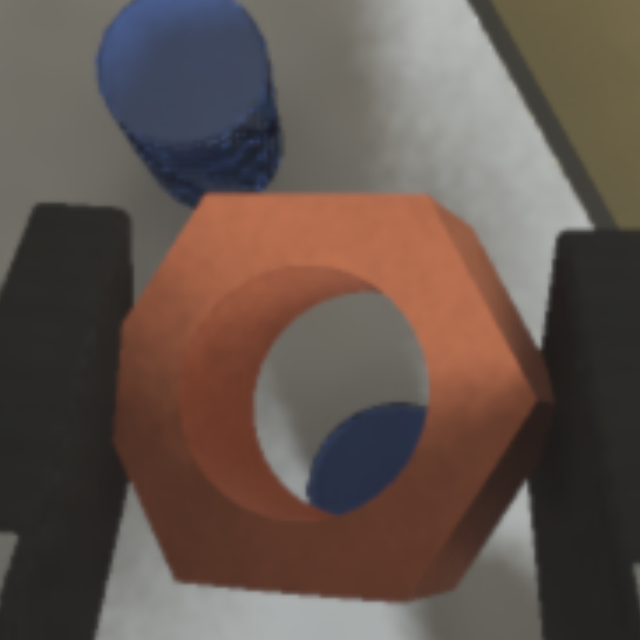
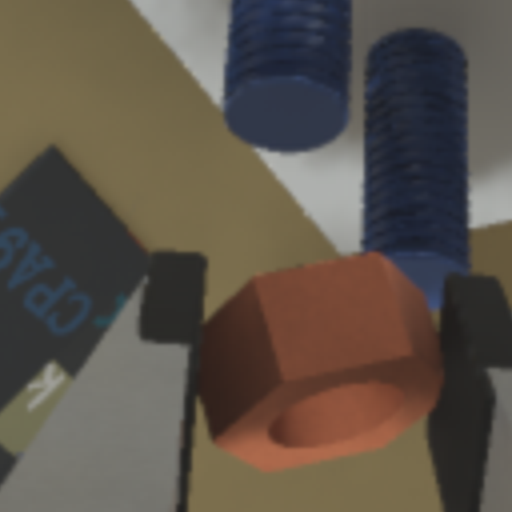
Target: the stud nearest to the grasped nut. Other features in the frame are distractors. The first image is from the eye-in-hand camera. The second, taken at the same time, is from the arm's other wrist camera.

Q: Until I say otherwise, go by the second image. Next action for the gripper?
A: Swing the grasped nut's rear end 18° left and 3° toward the camera, pivoting on its leading end. Shift the grasped nut 2.7 mm left and 5.5 mm toward the camera. Then slide it straight on.
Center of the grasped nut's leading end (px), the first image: [363, 405]
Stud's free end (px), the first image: [400, 492]
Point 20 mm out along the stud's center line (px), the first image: [417, 508]
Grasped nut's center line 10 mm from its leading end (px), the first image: [301, 393]
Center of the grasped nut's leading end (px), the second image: [305, 314]
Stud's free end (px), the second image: [285, 119]
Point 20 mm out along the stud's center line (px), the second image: [274, 309]
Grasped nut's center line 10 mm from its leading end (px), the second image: [335, 414]
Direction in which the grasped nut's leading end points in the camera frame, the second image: [-0.25, -0.84, 0.48]
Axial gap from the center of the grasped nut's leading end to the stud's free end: 17.3 mm
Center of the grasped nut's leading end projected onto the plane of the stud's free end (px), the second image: [312, 155]
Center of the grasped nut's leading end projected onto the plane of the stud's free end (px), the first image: [358, 409]
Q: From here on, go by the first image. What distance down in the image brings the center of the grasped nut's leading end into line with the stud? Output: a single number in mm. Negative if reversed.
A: 5.5
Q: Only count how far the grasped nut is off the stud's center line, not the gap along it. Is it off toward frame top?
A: Yes
